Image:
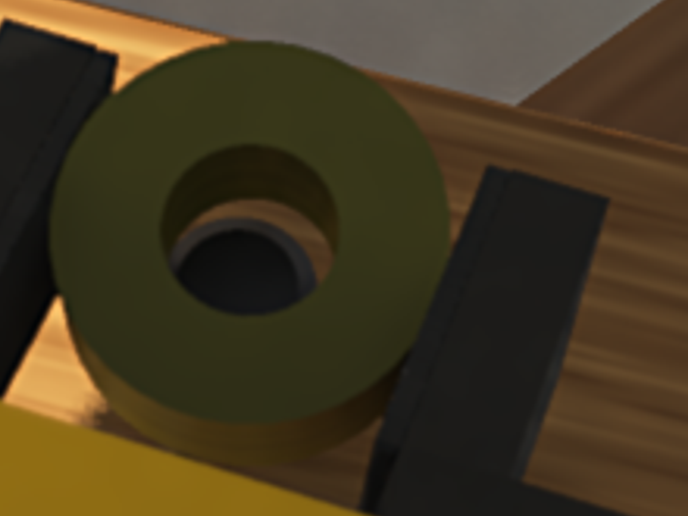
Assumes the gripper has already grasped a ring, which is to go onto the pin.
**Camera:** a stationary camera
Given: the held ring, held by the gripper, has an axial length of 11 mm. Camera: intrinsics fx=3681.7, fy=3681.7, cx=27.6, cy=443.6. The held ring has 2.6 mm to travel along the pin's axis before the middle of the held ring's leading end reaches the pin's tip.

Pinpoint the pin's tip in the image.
(236,288)
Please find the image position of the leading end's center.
(251,281)
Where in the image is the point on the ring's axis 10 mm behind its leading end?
(250,236)
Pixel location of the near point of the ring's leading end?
(276,465)
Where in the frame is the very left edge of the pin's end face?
(174,297)
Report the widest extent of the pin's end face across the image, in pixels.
125 px
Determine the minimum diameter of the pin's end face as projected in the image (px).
119 px
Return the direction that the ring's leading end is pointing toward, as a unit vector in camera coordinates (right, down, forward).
[0.07, 0.23, 0.97]
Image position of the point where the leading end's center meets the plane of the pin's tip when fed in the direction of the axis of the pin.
(253,293)
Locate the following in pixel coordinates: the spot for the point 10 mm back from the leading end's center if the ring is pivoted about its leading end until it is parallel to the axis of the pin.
(245,235)
